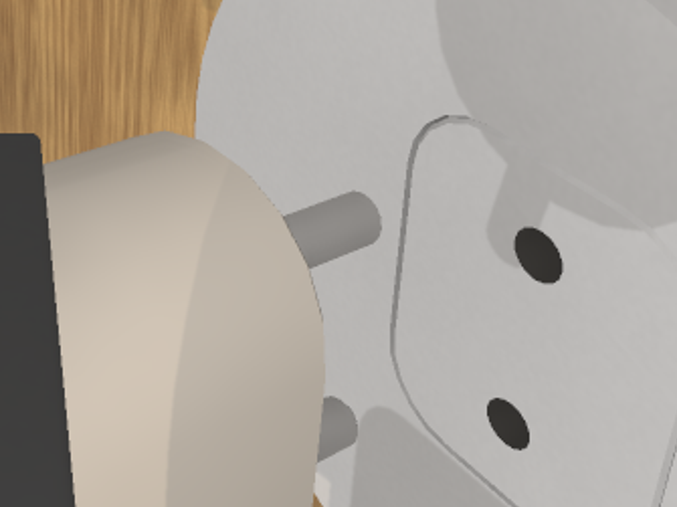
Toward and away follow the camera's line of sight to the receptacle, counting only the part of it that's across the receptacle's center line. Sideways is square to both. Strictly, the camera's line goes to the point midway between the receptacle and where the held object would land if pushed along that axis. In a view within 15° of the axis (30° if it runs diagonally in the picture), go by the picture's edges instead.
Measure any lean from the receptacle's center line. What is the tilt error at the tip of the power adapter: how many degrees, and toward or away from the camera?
11° away from the camera
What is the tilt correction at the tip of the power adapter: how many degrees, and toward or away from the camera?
11° toward the camera
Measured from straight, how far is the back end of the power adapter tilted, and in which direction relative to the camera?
11°, toward the camera
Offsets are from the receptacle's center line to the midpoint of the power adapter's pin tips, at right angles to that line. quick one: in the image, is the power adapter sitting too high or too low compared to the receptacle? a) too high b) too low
a
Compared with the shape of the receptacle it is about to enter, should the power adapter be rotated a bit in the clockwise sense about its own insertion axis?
Yes
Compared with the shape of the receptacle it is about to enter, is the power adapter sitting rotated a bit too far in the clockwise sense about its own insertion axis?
No
